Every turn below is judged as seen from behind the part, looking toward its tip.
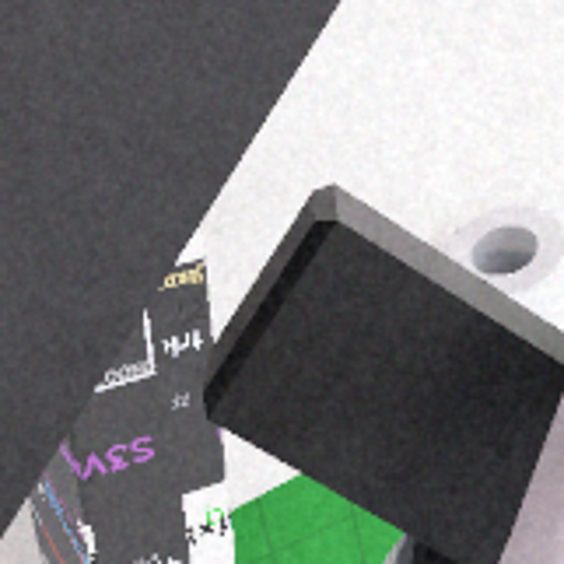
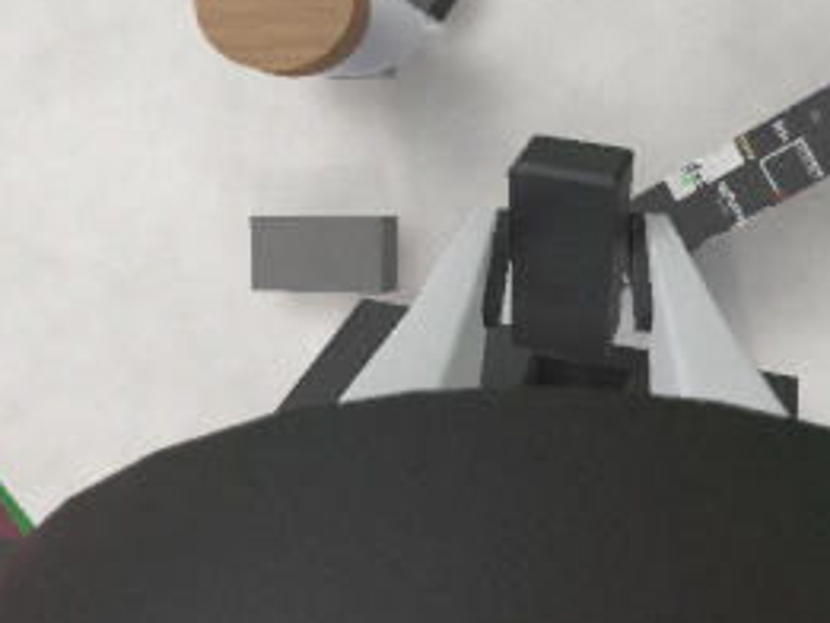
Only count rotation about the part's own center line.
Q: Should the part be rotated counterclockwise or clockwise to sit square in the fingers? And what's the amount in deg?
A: 14° counterclockwise
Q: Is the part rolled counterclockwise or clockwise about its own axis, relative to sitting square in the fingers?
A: Clockwise
